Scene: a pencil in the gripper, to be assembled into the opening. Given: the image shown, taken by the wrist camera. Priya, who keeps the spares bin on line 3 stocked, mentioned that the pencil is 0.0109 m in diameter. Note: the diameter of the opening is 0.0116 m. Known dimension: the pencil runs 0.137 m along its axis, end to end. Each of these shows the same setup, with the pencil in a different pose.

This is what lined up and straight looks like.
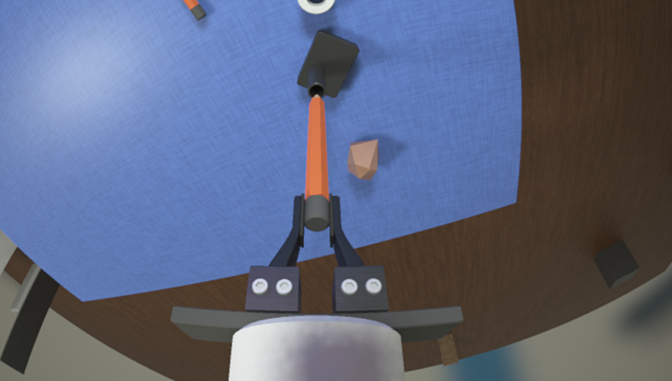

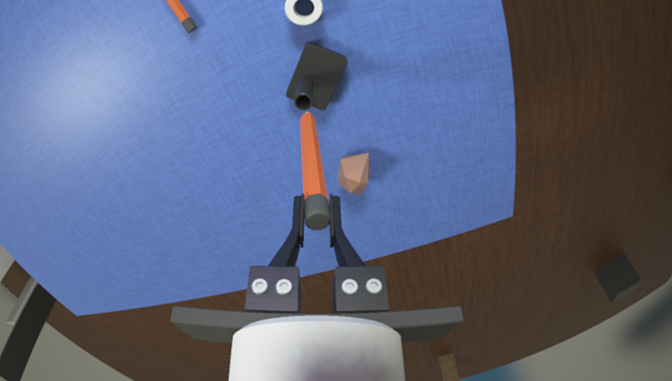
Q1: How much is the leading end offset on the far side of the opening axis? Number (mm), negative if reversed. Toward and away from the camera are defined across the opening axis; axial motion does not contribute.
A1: 8
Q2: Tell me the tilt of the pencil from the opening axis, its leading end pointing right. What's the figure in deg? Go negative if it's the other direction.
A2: -3
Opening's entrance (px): x=303, y=102
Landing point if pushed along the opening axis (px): x=306, y=111
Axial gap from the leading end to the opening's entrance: 1 mm
